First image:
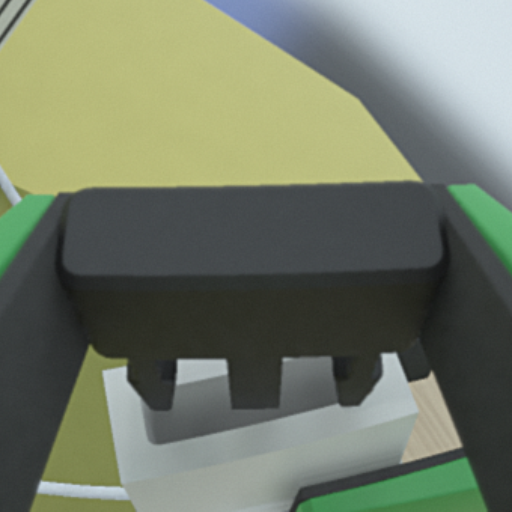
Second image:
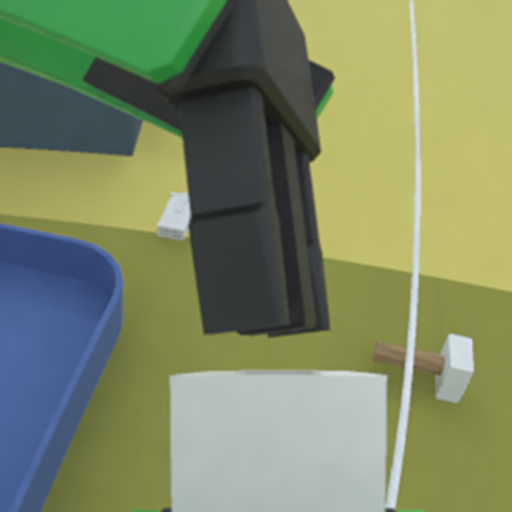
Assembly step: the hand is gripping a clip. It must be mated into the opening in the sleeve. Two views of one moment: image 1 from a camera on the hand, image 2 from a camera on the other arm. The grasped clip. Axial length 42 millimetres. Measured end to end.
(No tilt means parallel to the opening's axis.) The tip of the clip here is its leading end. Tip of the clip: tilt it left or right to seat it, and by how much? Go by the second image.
Left by 7°
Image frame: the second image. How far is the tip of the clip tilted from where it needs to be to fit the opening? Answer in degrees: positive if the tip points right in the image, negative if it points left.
+7°
